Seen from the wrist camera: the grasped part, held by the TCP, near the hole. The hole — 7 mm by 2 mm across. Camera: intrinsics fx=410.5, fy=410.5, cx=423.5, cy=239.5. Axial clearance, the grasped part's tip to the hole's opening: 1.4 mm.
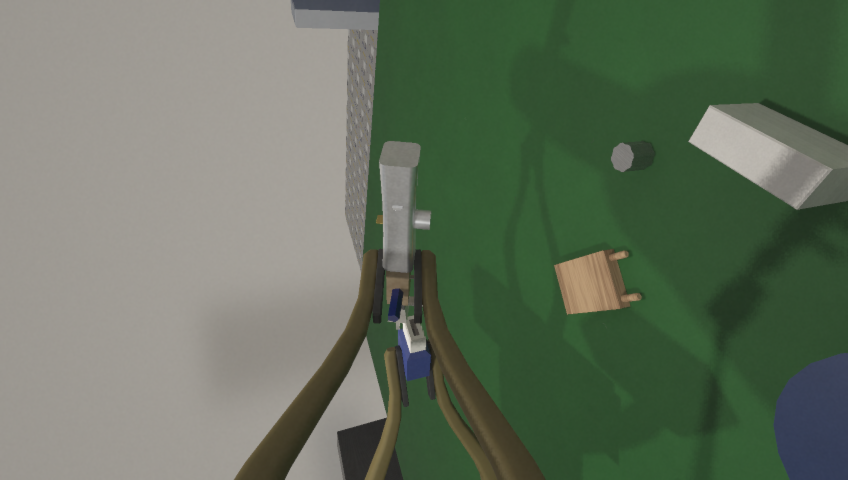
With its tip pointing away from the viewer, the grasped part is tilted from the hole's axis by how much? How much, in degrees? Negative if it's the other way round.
+2.3
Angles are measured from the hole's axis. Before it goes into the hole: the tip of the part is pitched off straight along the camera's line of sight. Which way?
Away from the lens
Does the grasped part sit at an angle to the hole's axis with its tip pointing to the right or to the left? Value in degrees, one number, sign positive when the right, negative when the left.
-1.0
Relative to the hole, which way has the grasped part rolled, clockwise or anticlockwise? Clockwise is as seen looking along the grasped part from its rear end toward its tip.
clockwise
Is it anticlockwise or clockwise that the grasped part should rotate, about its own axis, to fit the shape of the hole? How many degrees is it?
20.9° anticlockwise
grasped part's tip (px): [398, 322]
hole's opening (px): [414, 327]
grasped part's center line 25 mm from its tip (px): [399, 273]
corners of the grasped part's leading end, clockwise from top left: [398, 314], [401, 314], [399, 329], [395, 329]
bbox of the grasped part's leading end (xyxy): [395, 314, 401, 329]
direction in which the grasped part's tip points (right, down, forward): [-0.05, 0.72, 0.70]
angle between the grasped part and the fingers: 87.6°
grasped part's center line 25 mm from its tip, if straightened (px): [397, 271]
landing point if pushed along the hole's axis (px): [398, 324]
